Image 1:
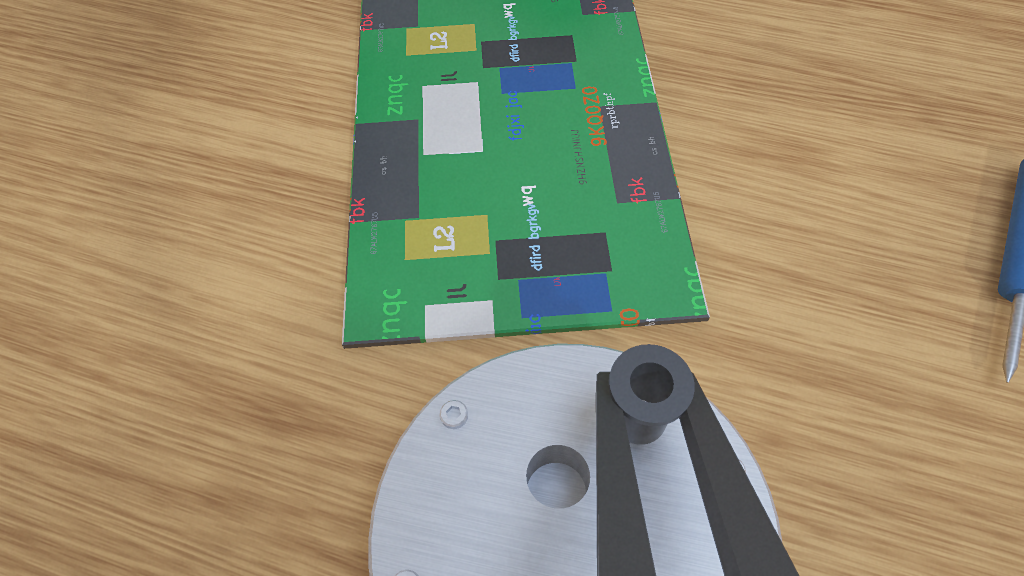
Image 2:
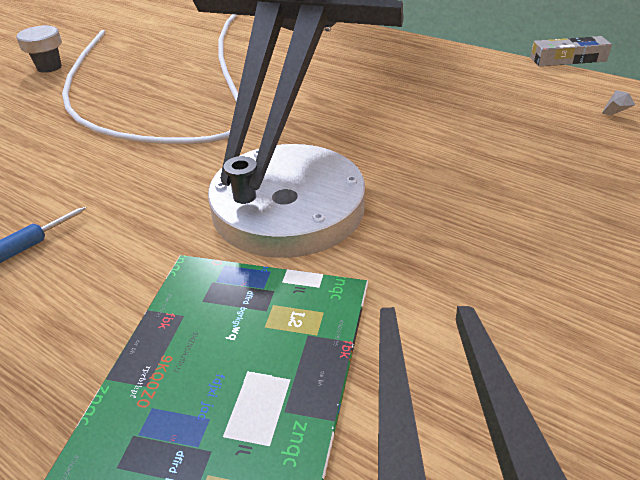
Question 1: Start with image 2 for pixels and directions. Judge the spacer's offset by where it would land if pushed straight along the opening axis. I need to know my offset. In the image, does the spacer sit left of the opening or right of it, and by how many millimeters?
Left of it, 22 mm
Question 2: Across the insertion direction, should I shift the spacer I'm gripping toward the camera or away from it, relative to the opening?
I should shift it away from the camera.
